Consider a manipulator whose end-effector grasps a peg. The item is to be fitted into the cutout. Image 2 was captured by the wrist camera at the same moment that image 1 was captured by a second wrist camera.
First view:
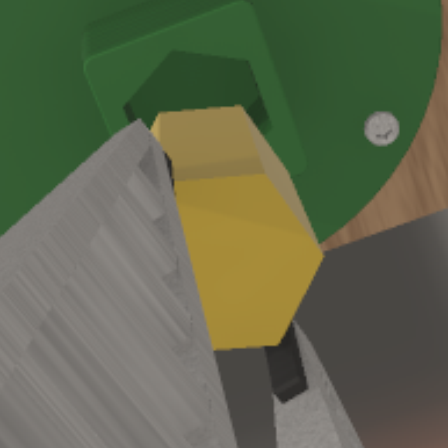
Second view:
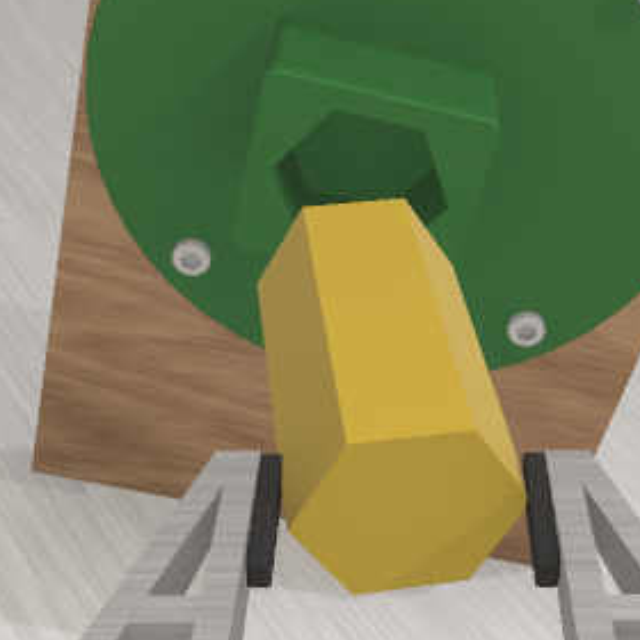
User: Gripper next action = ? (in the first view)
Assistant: Tilt the peg's tail end 10 degrees to the far side, pivoting on its tip. Roll it 14 degrees clockwise, as seen from its tail end. Move the peg 1.5 mm right. Then guide it straight in.
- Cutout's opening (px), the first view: (198, 117)
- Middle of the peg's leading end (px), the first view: (205, 178)
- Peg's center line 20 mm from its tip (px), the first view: (211, 211)
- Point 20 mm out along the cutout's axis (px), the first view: (210, 159)
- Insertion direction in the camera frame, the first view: [-0.03, -0.35, 0.94]
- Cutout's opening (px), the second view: (360, 188)
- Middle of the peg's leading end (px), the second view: (355, 274)
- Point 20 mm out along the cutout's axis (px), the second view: (355, 258)
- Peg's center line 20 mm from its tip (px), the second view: (377, 367)
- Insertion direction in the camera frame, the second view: [0.01, -0.55, 0.83]
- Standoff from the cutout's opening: 26.3 mm
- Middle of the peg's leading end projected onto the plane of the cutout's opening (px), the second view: (362, 179)
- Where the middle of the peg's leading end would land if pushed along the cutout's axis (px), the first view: (190, 120)
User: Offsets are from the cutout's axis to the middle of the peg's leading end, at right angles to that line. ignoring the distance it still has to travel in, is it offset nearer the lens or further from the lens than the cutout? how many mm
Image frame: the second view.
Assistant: nearer the lens, 1.5 mm
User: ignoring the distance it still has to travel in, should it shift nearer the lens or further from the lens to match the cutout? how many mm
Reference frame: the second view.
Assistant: further from the lens, 1.5 mm
